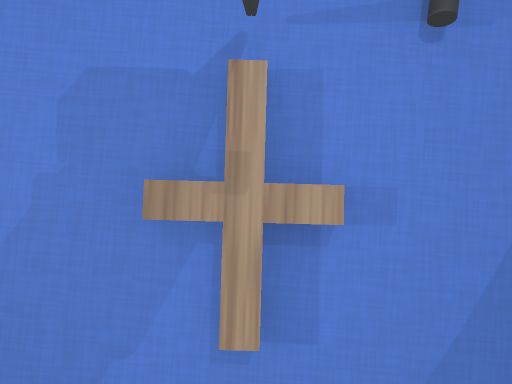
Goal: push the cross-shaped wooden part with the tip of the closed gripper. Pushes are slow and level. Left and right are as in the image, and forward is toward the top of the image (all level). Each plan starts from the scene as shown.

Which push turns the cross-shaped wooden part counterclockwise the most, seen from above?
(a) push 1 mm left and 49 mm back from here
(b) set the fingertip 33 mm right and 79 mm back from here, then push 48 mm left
(b)

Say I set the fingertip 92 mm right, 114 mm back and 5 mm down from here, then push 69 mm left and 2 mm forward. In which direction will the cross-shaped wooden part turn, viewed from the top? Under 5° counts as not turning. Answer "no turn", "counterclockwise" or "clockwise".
no turn

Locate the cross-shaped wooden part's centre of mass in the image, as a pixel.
[244, 202]

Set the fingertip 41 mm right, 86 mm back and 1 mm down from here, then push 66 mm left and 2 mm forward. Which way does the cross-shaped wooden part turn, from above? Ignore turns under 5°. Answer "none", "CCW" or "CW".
CCW

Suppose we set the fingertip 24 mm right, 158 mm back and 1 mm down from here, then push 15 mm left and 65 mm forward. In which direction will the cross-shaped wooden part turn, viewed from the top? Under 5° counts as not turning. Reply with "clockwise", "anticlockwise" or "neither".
anticlockwise

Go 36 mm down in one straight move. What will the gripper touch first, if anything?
The table
